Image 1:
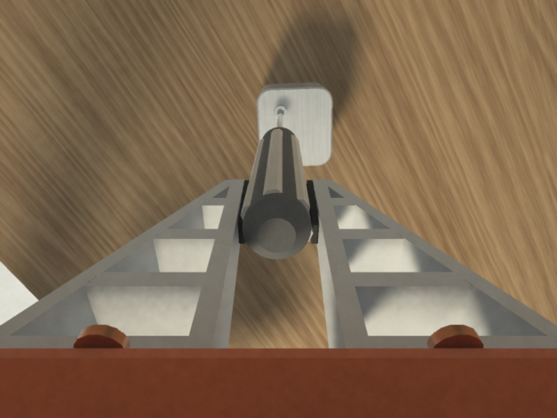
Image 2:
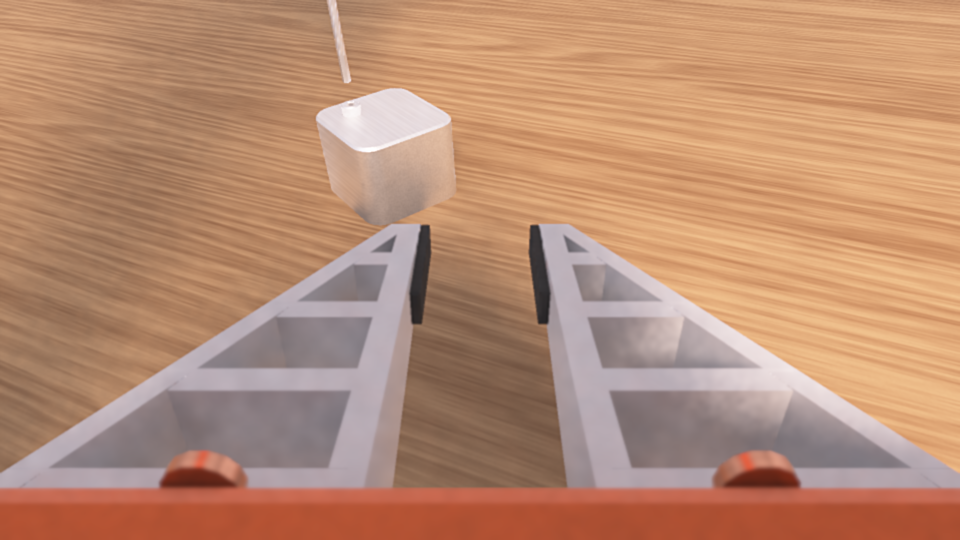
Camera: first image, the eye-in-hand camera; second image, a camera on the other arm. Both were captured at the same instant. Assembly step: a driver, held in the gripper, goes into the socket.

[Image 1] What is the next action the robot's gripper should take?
Shift the driver 0.6 mm toward the top of the picture. Then slide it straight in.
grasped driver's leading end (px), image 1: (280, 116)
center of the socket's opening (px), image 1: (280, 112)
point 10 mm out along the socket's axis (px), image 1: (280, 115)
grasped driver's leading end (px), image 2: (346, 81)
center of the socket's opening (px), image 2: (350, 103)
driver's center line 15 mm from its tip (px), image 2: (338, 40)
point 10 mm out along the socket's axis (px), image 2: (345, 77)
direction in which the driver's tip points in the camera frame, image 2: [0.05, 0.77, 0.64]
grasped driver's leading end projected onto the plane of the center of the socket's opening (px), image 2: (351, 104)
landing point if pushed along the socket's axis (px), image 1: (280, 113)
